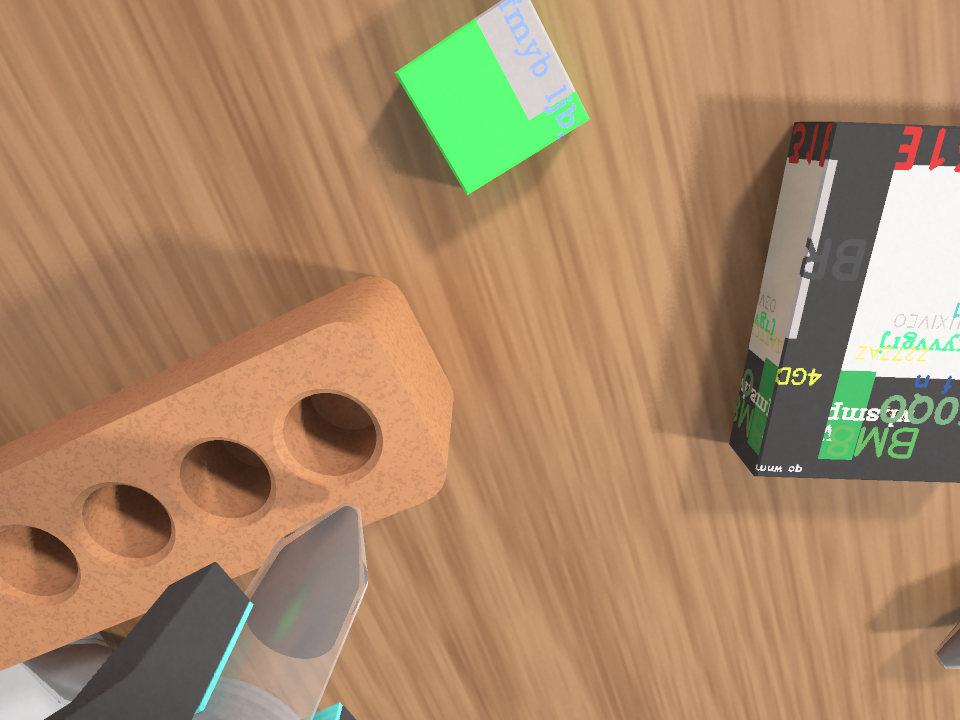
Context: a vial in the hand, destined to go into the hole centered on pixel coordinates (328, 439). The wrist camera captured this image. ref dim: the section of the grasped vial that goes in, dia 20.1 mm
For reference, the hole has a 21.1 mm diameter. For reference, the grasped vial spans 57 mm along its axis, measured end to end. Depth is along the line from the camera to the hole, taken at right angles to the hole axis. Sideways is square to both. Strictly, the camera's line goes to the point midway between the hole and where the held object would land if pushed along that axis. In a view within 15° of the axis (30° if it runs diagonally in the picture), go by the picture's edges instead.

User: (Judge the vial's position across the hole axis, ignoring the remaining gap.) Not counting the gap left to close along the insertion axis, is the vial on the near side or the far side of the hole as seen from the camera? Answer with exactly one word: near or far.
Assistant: far

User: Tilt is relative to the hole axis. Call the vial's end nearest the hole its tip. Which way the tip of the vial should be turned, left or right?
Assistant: It should be turned to the left.

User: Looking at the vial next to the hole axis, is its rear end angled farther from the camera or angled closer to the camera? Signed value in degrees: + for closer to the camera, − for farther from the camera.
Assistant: -8

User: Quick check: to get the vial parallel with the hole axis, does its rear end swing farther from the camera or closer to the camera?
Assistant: closer
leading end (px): [350, 511]
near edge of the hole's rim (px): [343, 399]
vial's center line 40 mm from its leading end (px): [268, 666]
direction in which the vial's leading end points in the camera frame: [0.15, -0.43, 0.89]
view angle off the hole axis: 31 deg
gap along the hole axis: 0.56 cm
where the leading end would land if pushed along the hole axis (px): [354, 497]
